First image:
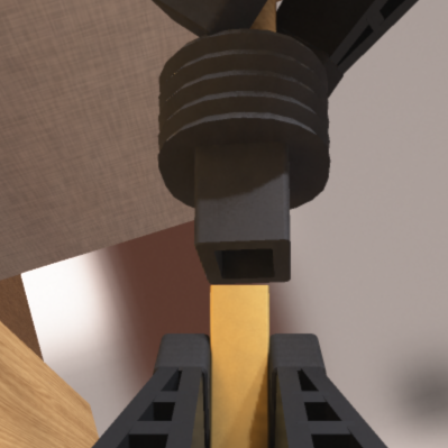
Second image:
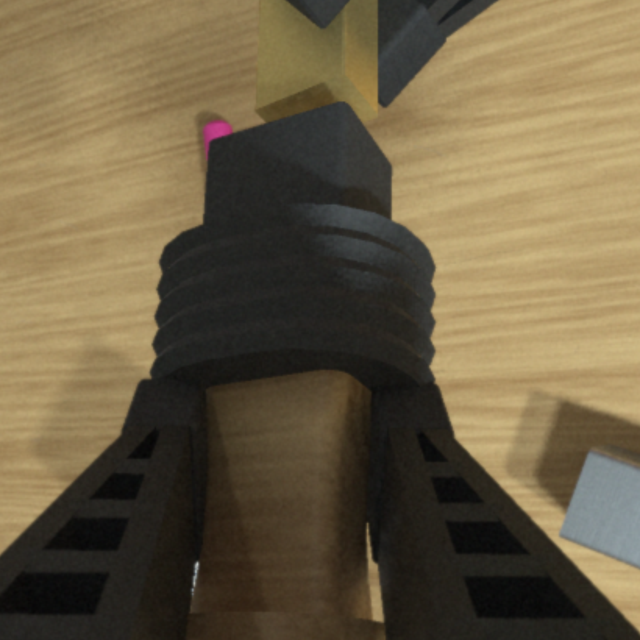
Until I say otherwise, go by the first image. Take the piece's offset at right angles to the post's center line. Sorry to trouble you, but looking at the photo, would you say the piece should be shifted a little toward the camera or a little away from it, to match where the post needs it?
toward

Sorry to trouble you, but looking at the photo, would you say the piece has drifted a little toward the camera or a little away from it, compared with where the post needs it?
away

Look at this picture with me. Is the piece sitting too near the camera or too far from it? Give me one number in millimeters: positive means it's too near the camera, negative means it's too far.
-1.8 mm

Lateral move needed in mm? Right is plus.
-1.3 mm

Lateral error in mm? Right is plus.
1.3 mm

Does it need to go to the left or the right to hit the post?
left

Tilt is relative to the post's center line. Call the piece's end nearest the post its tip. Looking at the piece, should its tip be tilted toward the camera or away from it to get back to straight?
away

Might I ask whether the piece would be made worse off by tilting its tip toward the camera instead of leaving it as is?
Yes

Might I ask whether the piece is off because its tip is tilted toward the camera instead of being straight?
Yes
